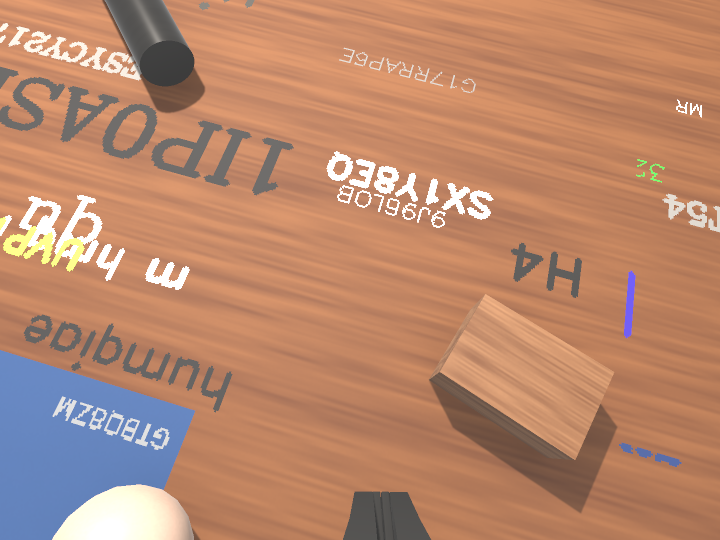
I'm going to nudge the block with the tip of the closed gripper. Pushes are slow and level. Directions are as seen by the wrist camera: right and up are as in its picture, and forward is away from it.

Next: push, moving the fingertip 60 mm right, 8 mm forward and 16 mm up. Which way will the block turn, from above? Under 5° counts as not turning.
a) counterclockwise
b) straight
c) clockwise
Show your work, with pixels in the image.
The push goes from (379, 506) to (593, 432).
In the image, it goes mostly right.
The center of mass is at (516, 376).
The push's line passes below the center of mass.
Pushing right, below the center of mass, turns it counterclockwise.
Answer: a
